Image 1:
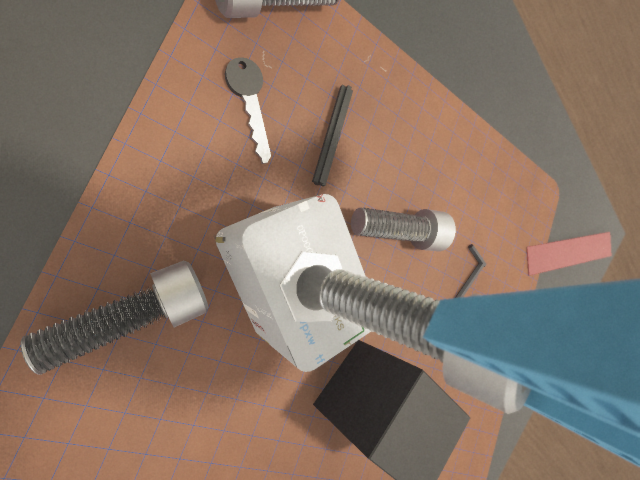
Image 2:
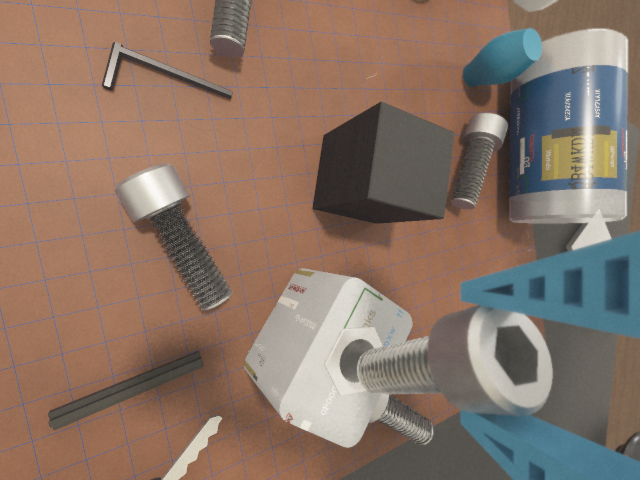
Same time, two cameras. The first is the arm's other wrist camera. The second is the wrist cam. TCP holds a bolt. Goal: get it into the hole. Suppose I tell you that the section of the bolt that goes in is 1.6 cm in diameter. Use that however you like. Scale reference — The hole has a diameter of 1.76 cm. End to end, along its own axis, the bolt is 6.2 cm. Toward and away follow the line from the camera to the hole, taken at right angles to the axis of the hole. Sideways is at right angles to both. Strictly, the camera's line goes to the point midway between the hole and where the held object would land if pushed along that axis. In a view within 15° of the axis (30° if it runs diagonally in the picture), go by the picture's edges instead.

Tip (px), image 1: (333, 289)
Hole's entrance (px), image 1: (317, 287)
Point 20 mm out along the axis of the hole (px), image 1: (344, 294)
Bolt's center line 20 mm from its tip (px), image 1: (381, 307)
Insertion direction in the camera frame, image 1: [-0.45, 0.00, 0.89]
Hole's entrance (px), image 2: (358, 360)
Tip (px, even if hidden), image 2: (374, 371)
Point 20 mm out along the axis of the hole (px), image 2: (389, 378)
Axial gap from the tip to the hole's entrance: 12.1 mm
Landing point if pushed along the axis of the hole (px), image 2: (356, 361)
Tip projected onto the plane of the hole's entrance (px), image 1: (318, 285)

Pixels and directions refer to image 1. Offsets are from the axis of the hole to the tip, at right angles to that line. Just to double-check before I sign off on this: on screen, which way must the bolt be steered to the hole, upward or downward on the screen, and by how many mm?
Downward, 0.7 mm

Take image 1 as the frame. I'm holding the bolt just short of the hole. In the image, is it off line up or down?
up

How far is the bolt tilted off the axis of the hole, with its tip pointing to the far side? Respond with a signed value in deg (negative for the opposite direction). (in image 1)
-22

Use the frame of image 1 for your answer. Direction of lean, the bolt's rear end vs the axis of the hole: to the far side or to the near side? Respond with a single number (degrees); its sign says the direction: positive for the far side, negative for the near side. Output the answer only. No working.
+22

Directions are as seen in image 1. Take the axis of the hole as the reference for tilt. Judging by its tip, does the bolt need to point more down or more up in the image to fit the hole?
down

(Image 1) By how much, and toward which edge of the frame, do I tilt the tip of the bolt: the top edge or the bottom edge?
4° toward the bottom edge
